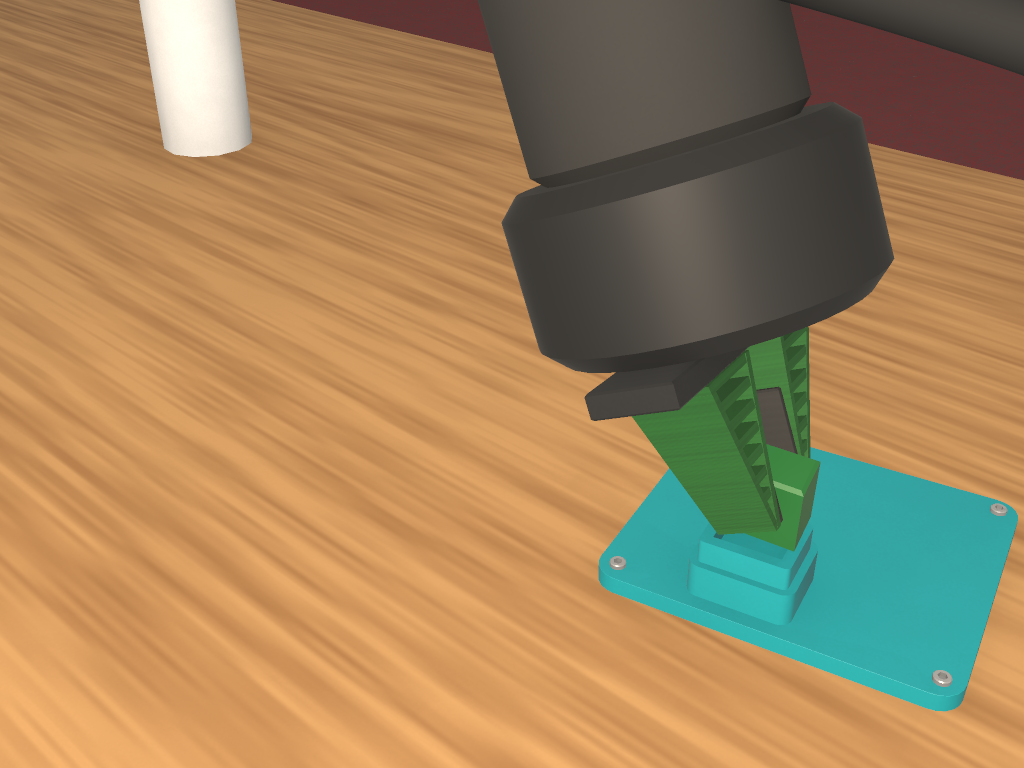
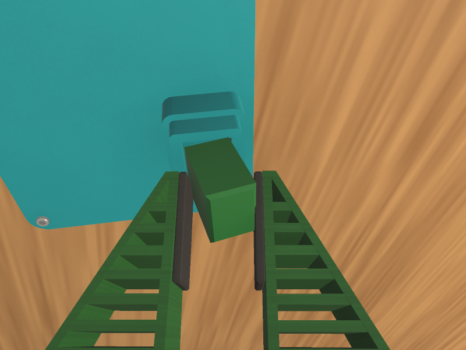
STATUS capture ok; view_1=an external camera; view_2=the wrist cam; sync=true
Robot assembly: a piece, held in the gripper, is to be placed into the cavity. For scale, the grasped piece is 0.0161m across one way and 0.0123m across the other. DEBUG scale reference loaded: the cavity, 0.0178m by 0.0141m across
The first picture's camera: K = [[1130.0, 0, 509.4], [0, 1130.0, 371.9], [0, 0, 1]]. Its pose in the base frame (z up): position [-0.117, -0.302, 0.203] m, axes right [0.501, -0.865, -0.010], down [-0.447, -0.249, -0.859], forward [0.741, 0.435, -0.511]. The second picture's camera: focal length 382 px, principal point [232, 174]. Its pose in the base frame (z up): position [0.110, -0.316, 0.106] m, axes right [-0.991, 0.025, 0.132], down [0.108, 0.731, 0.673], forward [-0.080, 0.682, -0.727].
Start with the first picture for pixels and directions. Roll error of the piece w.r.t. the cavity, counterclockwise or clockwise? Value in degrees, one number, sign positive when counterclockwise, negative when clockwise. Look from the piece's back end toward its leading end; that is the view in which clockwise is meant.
0.0

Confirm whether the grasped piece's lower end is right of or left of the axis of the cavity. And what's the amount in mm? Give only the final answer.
right, 3.2 mm

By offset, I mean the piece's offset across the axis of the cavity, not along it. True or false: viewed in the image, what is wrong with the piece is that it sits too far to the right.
True

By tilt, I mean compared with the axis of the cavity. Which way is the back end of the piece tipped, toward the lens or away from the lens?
Toward the lens

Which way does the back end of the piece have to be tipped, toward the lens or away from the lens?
Away from the lens

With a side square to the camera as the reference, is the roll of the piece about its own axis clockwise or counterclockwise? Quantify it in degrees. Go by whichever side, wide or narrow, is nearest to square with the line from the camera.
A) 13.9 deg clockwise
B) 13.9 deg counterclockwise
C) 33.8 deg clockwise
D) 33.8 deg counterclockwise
A

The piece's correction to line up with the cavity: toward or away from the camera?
Away

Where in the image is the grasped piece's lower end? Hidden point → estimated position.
[770, 525]

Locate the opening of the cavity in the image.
[756, 532]

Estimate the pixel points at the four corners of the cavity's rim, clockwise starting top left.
[733, 507], [799, 528], [781, 559], [713, 536]

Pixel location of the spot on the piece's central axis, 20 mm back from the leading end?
[778, 470]

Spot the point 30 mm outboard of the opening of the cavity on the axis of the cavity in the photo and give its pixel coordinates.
[769, 433]

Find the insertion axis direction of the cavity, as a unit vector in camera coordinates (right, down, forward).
[0.01, 0.86, 0.51]

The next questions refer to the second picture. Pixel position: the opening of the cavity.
[208, 164]

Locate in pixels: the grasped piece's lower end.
[208, 163]

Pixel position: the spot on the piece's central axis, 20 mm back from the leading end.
[230, 211]

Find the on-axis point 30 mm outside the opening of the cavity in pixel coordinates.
[219, 247]

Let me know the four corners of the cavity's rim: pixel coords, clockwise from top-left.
[181, 142], [231, 137], [233, 183], [187, 188]

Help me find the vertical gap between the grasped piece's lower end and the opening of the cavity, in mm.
3.5 mm

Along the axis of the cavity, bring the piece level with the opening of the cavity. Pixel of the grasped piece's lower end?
[207, 155]

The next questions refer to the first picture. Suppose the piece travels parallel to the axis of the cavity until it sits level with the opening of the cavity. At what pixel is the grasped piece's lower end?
[769, 536]
